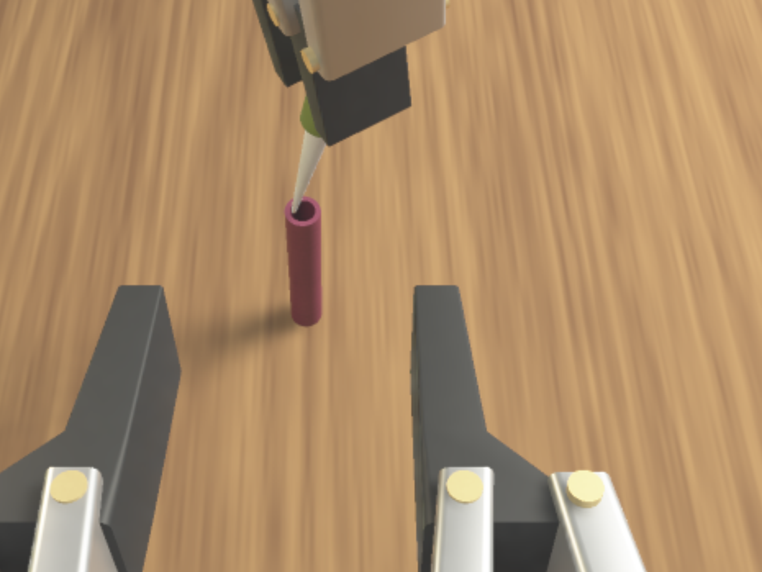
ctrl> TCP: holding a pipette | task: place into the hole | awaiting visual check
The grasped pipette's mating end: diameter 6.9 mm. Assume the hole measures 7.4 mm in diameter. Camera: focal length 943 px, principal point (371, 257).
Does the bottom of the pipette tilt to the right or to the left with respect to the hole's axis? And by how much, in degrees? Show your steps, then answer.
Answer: Bottom at (293, 210)
30 mm back along its center line: (312, 149)
If it were straight, that would be at (290, 143)
The difference has a component of 21.9 px to the right
At about 3.9 px/mm, that's 21.9 / 3.9 = 5.6 mm
Its tail end leans asin(5.6 / 30) = 11° that way, so its bottom points to the left
=> left, 11°
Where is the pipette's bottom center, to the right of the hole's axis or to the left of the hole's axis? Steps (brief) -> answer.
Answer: Bottom at (293, 210), hole at (302, 210)
Gap along the axis ≈ 1.5 mm
Pushed straight in, it lands at (293, 213)
Its miss has a component of 8.9 px to the left
Scale that way ≈ 3.51 px/mm
Offset = 8.9 / 3.51 = 2.5 mm
=> left
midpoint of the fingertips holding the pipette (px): (341, 87)
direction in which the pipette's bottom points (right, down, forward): [-0.23, 0.48, 0.84]
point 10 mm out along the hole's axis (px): (301, 190)
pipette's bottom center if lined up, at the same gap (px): (302, 207)
